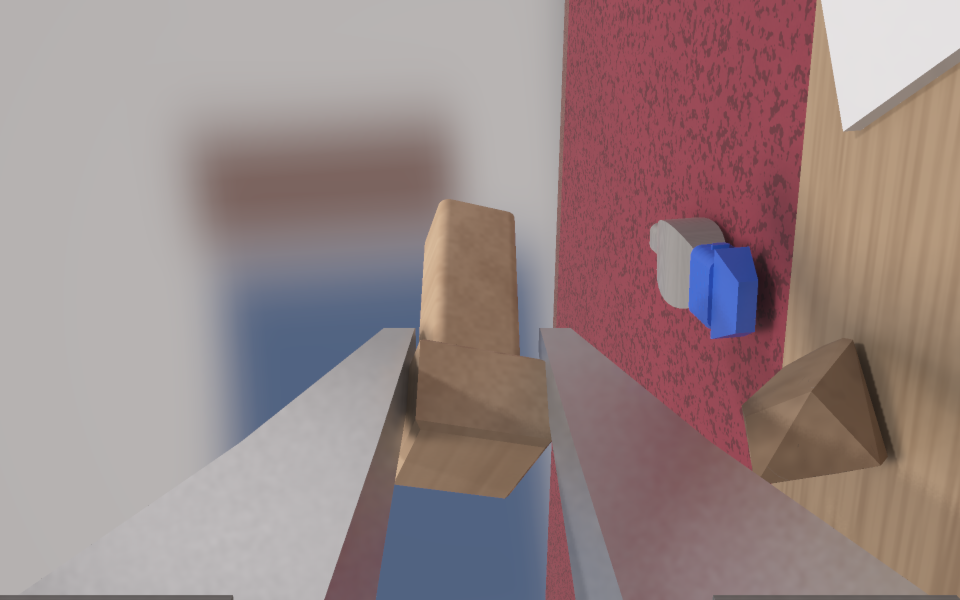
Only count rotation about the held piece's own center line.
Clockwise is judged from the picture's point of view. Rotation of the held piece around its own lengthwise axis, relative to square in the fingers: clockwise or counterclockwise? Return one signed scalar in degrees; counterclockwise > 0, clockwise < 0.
-17

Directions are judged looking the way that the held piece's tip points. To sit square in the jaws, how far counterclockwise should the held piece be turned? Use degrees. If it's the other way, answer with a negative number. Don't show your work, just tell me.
17

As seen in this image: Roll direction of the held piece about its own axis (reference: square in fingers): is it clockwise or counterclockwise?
Clockwise

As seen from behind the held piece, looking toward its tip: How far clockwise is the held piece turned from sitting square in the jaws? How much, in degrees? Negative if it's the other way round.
17
